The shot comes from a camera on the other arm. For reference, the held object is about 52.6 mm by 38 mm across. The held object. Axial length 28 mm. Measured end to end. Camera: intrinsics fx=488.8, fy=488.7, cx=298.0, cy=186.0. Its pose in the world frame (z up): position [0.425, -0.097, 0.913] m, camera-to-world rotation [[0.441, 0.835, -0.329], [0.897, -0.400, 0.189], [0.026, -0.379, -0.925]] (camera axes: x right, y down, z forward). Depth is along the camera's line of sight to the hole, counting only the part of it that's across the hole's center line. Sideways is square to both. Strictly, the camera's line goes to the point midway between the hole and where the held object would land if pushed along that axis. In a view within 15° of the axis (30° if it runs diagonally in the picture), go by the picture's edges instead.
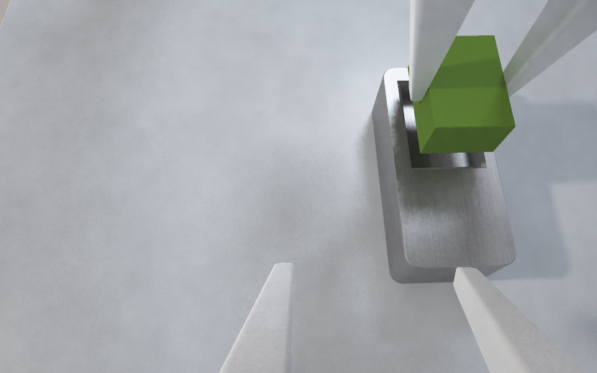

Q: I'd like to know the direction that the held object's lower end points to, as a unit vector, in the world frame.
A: [0.00, 0.00, -1.00]
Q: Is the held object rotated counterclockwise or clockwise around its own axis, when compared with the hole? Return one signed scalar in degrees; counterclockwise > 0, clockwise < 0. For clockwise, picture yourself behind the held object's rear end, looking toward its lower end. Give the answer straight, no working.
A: 0
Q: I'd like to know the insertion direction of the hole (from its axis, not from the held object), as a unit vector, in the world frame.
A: [0.00, 0.00, -1.00]
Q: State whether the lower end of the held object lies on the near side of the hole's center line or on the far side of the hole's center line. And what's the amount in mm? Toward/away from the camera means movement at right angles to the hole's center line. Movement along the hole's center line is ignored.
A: 0.2 mm to the near side
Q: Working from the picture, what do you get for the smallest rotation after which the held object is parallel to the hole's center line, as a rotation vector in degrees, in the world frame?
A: [0, 0, 0]
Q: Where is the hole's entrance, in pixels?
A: [440, 122]
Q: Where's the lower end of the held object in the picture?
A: [448, 109]
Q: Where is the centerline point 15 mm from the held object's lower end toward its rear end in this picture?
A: [457, 93]
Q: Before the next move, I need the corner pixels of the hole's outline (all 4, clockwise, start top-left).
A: [400, 83], [466, 82], [482, 164], [412, 166]
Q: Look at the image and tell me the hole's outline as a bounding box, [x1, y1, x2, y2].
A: [400, 82, 482, 166]
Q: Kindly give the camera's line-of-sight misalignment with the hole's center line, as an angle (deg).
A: 34
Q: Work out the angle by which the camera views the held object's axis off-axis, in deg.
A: 36
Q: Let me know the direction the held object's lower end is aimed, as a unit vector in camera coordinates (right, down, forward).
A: [-0.03, 0.38, 0.93]
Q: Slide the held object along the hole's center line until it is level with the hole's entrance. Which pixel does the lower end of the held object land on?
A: [440, 123]
